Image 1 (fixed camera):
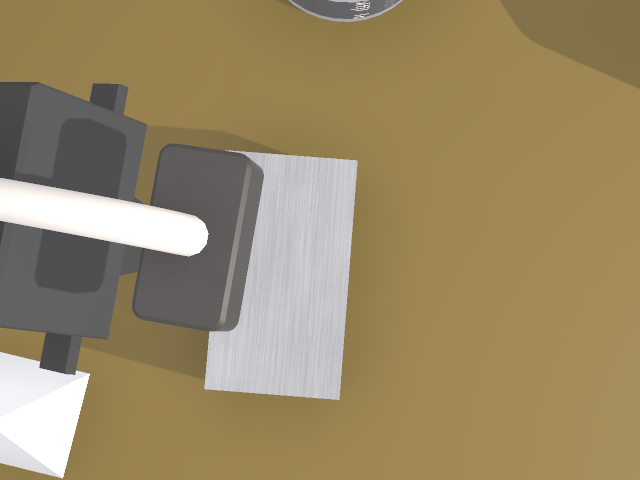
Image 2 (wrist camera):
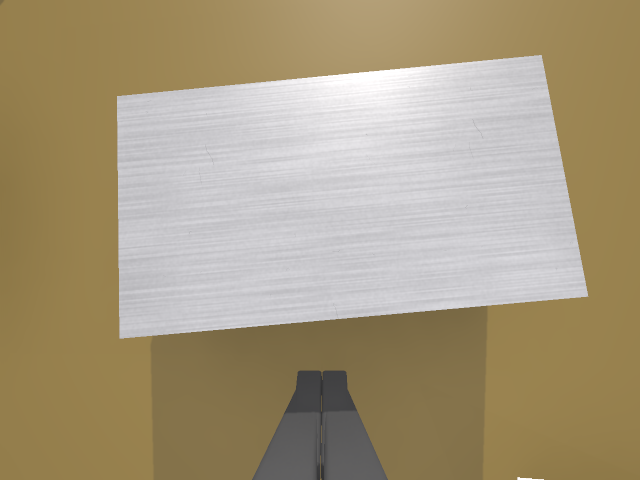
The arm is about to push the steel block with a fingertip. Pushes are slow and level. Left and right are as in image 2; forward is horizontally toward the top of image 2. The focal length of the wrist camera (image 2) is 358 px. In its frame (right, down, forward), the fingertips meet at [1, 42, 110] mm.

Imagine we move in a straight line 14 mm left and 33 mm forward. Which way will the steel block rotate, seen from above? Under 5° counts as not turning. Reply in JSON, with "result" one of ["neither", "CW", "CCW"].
{"result": "CW"}

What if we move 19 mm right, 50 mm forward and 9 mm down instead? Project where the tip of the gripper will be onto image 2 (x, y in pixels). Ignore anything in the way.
[376, 224]
